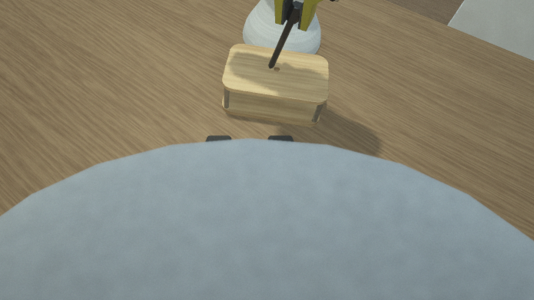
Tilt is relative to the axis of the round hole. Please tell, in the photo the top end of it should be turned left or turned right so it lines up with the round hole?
left

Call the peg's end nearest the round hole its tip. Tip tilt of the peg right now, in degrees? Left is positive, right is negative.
+11°

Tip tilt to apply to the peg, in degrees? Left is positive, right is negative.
-11°

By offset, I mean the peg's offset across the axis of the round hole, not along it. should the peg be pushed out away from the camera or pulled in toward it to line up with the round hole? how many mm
pushed out away from the camera, 2.2 mm

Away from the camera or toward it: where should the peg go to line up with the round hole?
Away from it

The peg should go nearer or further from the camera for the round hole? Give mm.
Further, 2.2 mm.

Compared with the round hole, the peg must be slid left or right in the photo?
Right

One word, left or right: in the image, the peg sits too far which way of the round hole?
left

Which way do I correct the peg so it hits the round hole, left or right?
right
